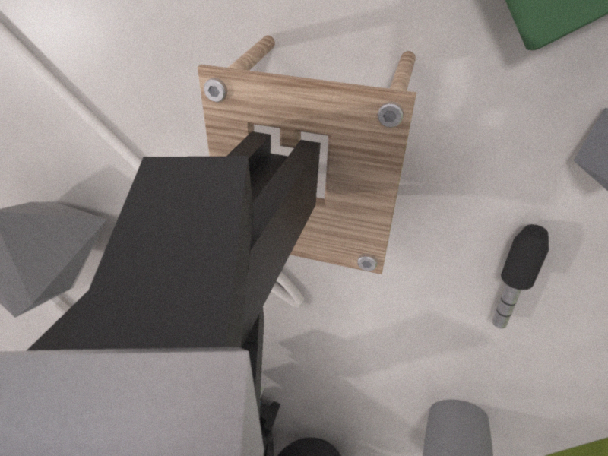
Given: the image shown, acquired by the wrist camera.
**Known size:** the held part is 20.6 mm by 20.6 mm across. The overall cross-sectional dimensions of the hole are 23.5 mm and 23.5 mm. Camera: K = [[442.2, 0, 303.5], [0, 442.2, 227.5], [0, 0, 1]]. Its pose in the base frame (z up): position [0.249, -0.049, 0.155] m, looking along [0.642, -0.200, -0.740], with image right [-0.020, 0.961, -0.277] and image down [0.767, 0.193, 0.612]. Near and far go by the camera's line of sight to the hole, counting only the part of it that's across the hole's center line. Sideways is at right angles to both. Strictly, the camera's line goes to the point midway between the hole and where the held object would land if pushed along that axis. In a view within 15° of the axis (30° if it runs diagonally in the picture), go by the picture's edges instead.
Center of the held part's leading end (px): [284, 169]
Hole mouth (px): [288, 166]
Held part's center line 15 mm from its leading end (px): [267, 193]
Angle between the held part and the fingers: 20 degrees
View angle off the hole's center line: 36 degrees
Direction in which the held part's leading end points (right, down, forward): [0.28, -0.54, 0.80]
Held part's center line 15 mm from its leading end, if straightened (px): [267, 197]
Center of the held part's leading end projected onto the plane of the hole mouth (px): [289, 161]

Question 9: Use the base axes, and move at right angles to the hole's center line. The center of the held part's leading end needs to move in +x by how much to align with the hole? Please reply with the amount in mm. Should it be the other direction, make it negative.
2

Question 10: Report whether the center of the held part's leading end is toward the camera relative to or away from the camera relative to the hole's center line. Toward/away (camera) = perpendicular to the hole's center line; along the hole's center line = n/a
Toward

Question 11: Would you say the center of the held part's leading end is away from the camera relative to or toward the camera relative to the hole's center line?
Toward

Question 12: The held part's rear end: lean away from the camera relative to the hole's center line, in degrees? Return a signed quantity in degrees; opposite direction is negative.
-5

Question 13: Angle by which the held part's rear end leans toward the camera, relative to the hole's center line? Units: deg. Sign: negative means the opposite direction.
5

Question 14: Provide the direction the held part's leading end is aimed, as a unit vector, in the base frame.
[0.09, 0.00, -1.00]

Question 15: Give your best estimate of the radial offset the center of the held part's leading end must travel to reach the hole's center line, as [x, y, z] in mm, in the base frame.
[1.5, -0.2, 0.0]

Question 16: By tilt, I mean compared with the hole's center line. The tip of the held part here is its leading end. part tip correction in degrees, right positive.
-3

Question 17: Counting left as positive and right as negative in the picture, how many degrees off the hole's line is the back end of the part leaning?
3°

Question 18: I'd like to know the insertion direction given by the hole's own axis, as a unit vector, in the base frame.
[0.00, 0.00, -1.00]
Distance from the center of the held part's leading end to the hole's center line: 2 mm
